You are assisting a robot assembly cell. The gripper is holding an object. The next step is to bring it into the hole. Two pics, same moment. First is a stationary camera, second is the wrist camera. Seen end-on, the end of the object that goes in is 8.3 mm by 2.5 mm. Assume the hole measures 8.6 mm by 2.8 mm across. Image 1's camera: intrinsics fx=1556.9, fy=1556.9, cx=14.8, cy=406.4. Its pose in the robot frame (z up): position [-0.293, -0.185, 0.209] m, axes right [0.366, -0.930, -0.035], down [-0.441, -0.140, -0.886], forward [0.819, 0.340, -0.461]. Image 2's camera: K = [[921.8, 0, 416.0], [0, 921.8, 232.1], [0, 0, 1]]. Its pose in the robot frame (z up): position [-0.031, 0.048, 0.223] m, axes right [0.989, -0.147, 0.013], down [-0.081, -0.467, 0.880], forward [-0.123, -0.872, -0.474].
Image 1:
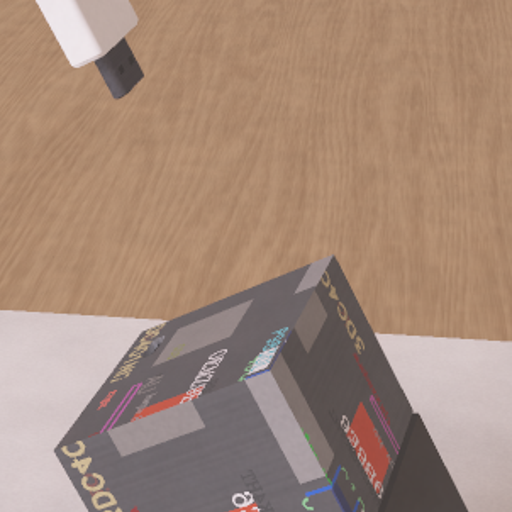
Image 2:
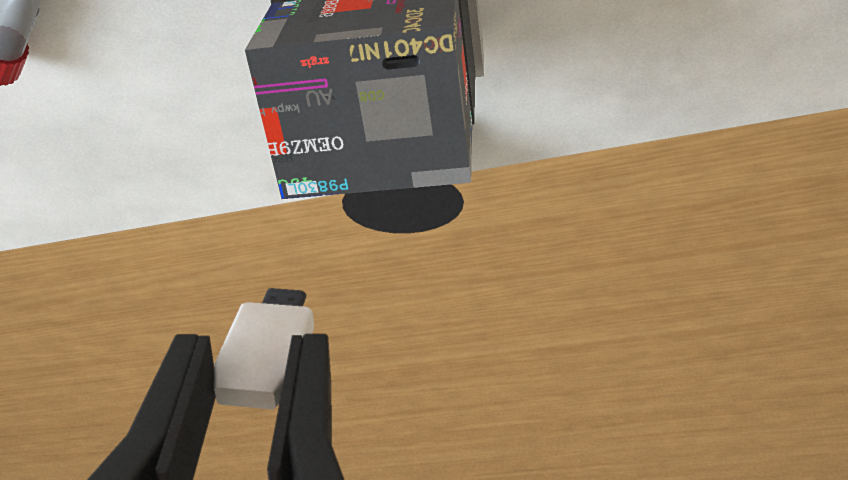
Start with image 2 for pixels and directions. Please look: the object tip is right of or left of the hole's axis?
Left
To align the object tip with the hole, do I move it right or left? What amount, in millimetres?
Right, 11.2 mm
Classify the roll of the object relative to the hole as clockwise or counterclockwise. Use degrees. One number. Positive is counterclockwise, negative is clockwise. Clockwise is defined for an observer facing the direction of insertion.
-7
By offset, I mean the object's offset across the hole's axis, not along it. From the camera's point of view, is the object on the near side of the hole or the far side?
The far side.
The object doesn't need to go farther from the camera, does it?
No, it doesn't.
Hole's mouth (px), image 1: (153, 347)
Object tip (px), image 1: (130, 87)
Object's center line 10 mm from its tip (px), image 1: (97, 26)
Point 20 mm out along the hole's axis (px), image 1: (99, 247)
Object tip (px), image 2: (286, 293)
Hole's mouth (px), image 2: (400, 62)
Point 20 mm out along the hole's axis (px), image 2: (393, 99)
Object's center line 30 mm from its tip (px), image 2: (245, 398)
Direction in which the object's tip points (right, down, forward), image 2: [0.13, -0.56, 0.81]
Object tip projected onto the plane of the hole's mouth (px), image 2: (319, 184)
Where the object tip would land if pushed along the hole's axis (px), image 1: (267, 348)
